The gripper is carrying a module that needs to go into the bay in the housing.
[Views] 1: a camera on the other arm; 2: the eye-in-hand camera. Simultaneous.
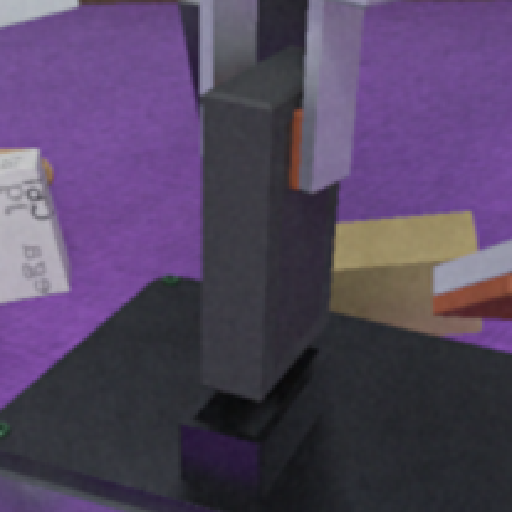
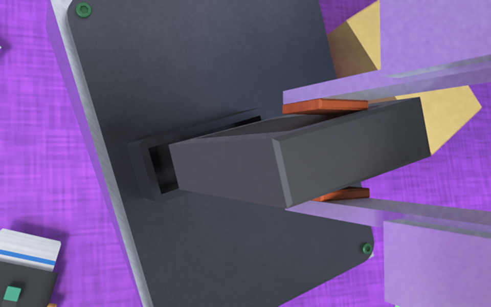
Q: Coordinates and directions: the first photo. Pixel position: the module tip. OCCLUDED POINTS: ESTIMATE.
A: [269, 354]
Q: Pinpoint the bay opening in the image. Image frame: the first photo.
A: [260, 382]
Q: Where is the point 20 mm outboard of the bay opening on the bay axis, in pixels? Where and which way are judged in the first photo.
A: [263, 303]
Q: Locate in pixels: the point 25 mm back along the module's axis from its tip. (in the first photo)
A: [273, 252]
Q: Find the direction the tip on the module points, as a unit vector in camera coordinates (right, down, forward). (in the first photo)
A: [-0.09, 0.80, 0.59]
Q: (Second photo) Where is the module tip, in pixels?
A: [230, 150]
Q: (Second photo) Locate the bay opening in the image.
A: [213, 152]
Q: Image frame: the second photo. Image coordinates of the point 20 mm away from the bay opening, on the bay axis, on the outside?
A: [241, 152]
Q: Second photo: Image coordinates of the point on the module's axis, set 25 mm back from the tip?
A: [270, 150]
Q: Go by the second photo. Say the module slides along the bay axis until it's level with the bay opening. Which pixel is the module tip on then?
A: [223, 151]
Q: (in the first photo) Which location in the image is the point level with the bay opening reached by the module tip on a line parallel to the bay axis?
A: [268, 375]
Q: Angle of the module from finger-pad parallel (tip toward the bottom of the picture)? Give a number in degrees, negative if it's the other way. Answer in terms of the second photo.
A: 0
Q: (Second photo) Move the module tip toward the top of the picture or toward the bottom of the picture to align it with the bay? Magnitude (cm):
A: 0.05 cm down
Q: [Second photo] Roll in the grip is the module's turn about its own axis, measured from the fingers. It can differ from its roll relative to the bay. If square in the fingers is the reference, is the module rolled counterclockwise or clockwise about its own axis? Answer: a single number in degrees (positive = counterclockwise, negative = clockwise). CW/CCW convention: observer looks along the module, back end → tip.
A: 13
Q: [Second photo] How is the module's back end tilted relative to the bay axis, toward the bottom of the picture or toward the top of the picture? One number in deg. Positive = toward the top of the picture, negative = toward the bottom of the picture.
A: 0
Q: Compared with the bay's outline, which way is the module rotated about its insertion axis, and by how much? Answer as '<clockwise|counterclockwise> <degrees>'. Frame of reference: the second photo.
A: clockwise 2
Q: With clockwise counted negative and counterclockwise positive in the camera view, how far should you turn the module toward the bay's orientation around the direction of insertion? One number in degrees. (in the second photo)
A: +2°
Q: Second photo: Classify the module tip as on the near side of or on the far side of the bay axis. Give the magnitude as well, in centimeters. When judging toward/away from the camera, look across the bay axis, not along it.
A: 0.37 cm to the far side
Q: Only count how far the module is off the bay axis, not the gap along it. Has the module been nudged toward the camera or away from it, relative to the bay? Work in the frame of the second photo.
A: Away from it
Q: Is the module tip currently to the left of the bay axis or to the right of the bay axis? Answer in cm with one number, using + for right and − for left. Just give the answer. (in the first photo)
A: 0.17
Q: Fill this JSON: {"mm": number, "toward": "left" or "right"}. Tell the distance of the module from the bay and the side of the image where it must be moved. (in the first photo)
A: {"mm": 1.7, "toward": "left"}
